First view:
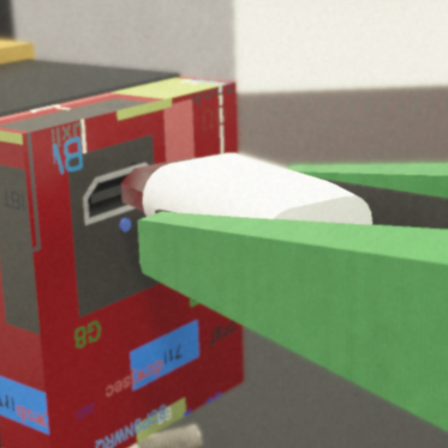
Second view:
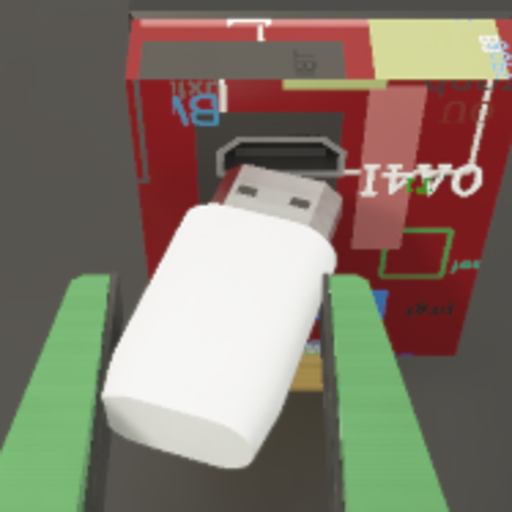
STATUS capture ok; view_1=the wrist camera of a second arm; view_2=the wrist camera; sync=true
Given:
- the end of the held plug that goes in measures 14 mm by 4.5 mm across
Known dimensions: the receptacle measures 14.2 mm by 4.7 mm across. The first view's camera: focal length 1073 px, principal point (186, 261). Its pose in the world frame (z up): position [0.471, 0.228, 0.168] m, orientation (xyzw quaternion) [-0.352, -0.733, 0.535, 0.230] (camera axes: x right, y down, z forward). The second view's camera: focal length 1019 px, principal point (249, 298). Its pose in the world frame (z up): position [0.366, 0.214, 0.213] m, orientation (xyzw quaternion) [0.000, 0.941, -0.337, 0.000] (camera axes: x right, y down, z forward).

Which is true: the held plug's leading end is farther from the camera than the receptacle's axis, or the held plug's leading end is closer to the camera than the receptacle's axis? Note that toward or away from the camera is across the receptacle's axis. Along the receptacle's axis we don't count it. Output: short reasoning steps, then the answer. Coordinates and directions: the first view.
The first view: leading end at (164, 177), receptacle at (122, 191)
The second view: leading end at (284, 186), receptacle at (281, 156)
Let g be the gap along the axis, d the offset away from the first view's camera, and s the offset downward in the first view
s ≈ -3.0 mm
In the first view it looks 5.5 mm out along the axis: 0.74 g + 0.68 d + 0.01 s = 5.5
In the second view it looks 0.3 mm across the axis (right is positive): 0.93 d - 0.38 s = 0.3
Solving: g = 8.3 mm, d = -0.9 mm
So: Closer
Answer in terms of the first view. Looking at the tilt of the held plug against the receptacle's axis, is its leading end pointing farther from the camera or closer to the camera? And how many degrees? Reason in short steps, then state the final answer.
If it were straight, the held plug would be seen about 49° from end-on
It's seen about 32° from end-on
Its back end leans 49 - 32 = 17° closer to the camera, so its leading end points farther from the camera
So: 17 degrees farther
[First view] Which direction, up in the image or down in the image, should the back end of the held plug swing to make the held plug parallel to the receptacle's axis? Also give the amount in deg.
6 degrees up
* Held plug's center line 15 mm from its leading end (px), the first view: (222, 199)
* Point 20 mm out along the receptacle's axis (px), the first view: (229, 211)
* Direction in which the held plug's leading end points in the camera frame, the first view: [-0.52, -0.25, 0.82]
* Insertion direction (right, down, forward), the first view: [-0.76, -0.18, 0.62]
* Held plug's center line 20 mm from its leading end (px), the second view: (227, 313)
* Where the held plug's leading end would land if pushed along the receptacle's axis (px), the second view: (283, 137)
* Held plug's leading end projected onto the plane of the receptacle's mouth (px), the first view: (121, 170)
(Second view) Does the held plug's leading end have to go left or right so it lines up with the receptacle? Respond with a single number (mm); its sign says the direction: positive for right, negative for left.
-0.3
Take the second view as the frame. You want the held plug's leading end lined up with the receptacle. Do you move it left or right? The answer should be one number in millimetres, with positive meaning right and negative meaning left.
-0.3
